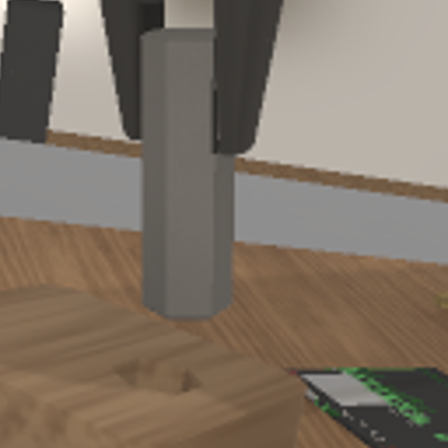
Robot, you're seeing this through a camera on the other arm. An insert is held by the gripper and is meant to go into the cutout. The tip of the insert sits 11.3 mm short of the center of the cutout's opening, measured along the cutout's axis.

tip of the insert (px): [186, 308]
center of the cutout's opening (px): [157, 376]
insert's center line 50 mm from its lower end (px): [189, 57]
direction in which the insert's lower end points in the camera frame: [0.00, 0.95, 0.33]
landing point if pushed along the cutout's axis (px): [177, 360]
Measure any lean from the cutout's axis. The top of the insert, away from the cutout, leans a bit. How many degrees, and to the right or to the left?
9.2° to the left
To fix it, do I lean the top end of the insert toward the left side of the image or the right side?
Right side
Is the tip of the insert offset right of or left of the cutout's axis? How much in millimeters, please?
right, 3.3 mm
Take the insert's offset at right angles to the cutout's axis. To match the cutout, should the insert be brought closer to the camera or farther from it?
Closer
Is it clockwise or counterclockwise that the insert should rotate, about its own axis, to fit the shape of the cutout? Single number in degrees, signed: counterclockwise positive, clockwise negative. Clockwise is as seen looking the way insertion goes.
-8.3
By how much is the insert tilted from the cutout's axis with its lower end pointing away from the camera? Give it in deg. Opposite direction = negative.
+2.5
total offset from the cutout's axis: 11.8 mm
